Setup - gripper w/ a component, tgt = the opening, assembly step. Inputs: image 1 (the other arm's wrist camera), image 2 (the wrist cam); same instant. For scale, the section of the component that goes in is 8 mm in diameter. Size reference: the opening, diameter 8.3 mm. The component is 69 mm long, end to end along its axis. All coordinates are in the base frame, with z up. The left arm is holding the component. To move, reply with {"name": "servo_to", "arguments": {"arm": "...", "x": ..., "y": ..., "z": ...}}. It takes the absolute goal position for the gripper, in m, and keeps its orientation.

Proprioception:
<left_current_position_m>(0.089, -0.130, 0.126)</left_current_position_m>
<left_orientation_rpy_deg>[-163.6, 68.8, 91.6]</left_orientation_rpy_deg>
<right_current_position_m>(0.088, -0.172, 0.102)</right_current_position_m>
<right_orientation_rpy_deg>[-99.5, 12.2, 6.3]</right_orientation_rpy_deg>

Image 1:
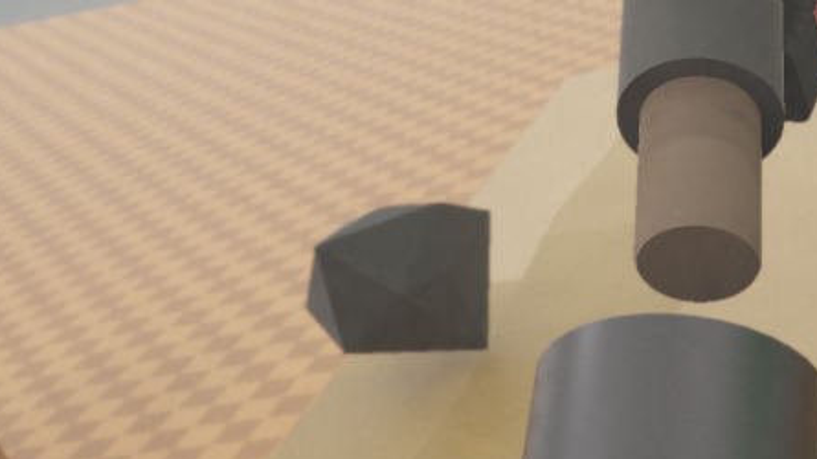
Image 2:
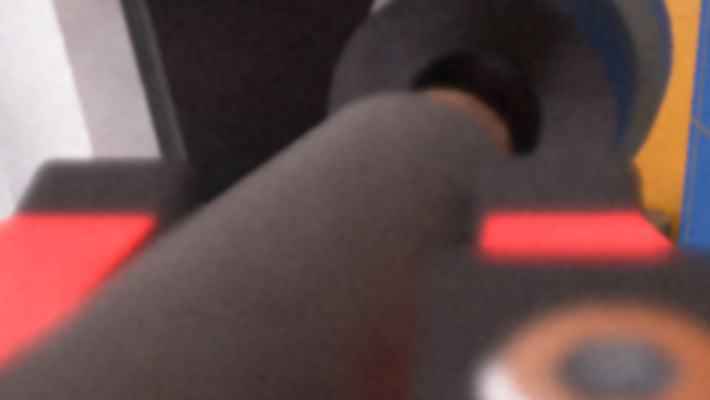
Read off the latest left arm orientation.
[-163.6, 68.8, 91.6]
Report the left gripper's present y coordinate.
-0.130
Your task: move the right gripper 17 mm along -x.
{"name": "servo_to", "arguments": {"arm": "right", "x": 0.071, "y": -0.172, "z": 0.102}}
